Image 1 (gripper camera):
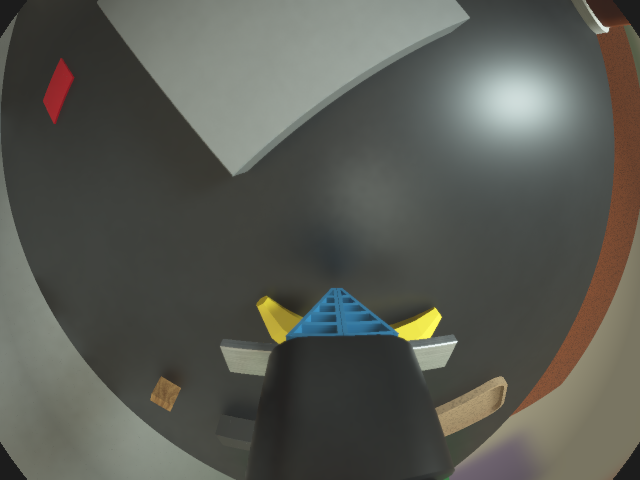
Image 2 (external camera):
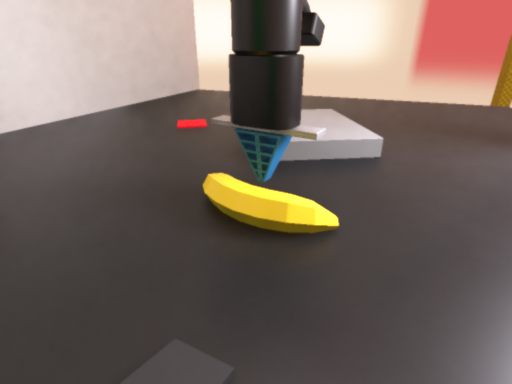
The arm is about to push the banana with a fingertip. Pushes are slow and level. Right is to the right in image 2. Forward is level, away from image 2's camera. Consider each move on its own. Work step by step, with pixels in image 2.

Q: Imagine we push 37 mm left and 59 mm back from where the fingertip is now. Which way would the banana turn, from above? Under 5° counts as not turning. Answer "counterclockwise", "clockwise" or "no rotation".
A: Center of mass: [251, 201]
Path: [264, 179] to [223, 205]
Looking along the push, its line passes 14 mm right of the center of mass.
Pushing on the right turns it counterclockwise.
Answer: counterclockwise

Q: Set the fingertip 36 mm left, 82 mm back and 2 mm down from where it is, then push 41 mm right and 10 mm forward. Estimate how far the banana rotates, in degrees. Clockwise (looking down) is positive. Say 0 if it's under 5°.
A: Center of mass: [251, 201]
Path: [221, 220] to [271, 214]
Looking along the push, its line passes 29 mm right of the center of mass.
Pushing on the right turns it counterclockwise.
Answer: -16

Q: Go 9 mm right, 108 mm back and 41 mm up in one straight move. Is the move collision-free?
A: Path of the gripper's tip: [264, 179] to [282, 184]
Height above the table: 16 mm to 56 mm
Nothing is in the way.
Answer: Yes.
